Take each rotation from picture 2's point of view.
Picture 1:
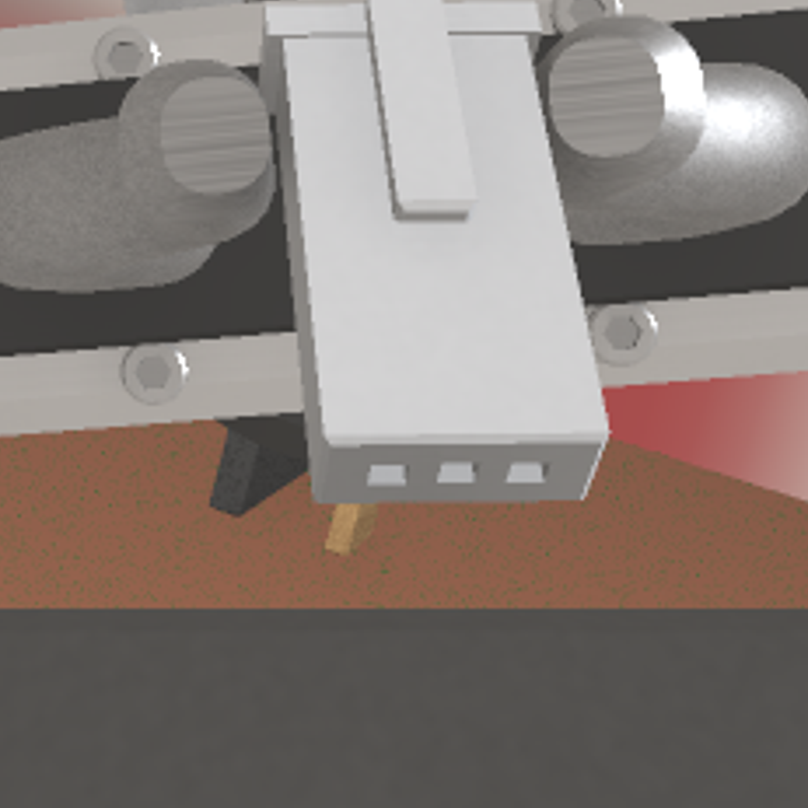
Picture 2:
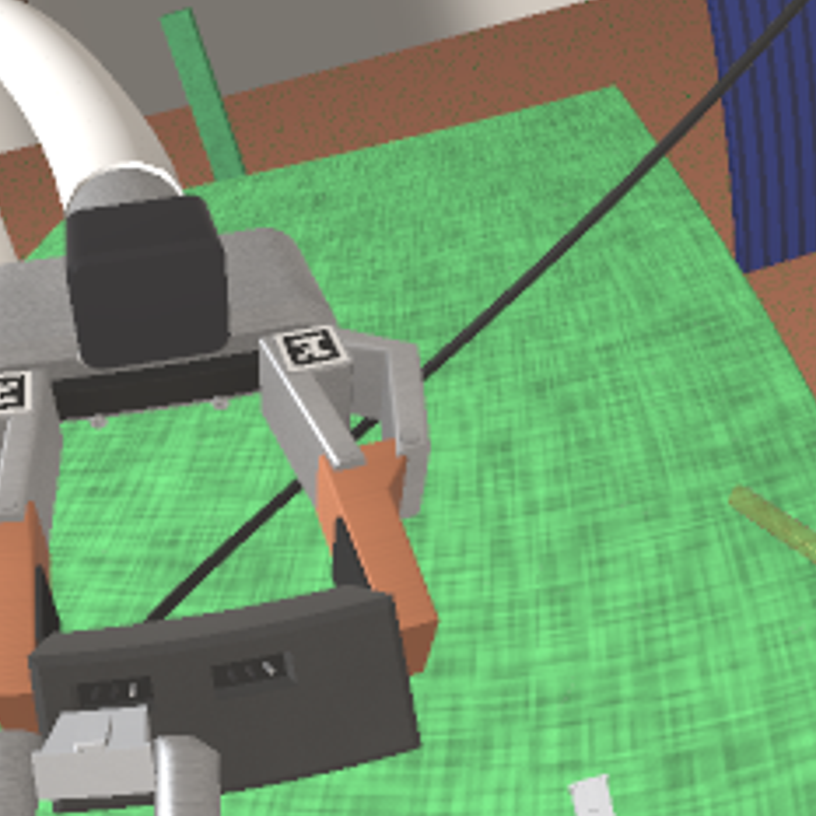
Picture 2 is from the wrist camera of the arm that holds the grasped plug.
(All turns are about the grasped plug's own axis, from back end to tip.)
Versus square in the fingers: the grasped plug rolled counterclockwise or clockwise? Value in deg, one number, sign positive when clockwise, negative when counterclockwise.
-7.5

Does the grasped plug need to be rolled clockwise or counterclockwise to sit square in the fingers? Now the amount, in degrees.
clockwise, 7.5 deg
